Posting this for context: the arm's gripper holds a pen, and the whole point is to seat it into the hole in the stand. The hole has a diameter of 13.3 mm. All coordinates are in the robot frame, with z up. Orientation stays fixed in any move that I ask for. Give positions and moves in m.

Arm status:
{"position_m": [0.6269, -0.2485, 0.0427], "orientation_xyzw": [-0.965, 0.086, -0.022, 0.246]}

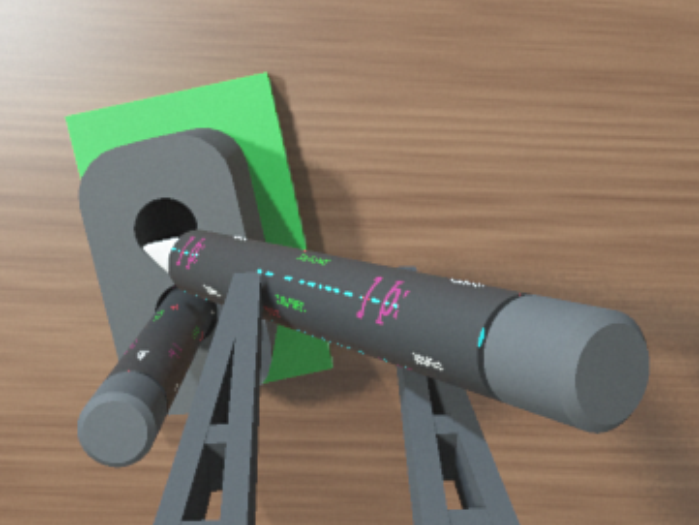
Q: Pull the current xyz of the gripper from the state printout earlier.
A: [0.6269, -0.2485, 0.0427]
